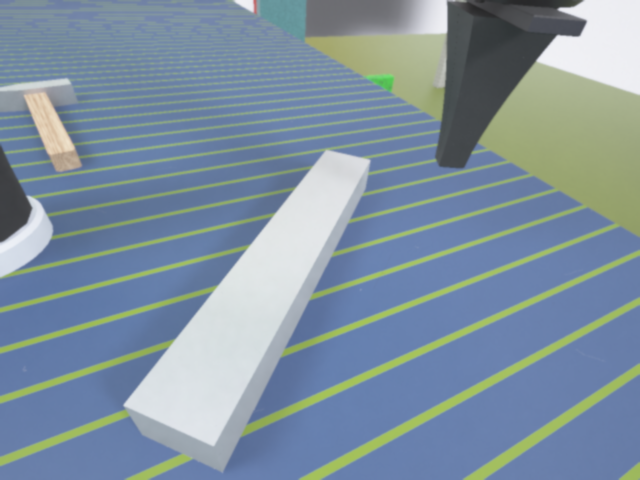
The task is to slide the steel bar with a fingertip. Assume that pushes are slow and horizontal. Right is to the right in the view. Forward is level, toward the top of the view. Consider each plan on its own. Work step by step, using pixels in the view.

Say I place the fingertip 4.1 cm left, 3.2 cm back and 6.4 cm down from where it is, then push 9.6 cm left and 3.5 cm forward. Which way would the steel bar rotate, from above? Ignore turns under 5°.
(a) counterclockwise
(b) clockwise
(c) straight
Center of mass: [293, 253]
Path: [378, 261] to [251, 224]
Looking along the push, its line passes 1.7 cm right of the center of mass.
Pushing on the right turns it counterclockwise.
Answer: a

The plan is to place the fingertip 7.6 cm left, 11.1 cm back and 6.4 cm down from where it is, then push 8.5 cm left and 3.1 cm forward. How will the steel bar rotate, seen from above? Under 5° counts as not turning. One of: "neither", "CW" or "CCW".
Center of mass: [293, 253]
Path: [333, 358] to [192, 307]
Looking along the push, its line passes 6.9 cm left of the center of mass.
Pushing on the left turns it clockwise.
Answer: CW

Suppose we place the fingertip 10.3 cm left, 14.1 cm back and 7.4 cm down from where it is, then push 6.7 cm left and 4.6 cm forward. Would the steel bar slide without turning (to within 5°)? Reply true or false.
Center of mass: [293, 253]
Path: [280, 420] to [173, 337]
Looking along the push, its line passes 9.3 cm left of the center of mass.
Pushing on the left turns it clockwise.
Answer: false

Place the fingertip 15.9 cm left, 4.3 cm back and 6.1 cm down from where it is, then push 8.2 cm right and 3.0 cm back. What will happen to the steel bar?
Center of mass: [293, 253]
Path: [210, 260] to [330, 299]
Looking along the push, its line passes 3.2 cm right of the center of mass.
Pushing on the right turns it counterclockwise.
Answer: It slides, and turns counterclockwise by about 30° (seen from above).

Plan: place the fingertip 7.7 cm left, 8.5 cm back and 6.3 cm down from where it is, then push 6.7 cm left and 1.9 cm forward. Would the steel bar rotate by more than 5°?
Center of mass: [293, 253]
Path: [331, 318] to [226, 289]
Looking along the push, its line passes 4.7 cm left of the center of mass.
Pushing on the left turns it clockwise.
Answer: Yes
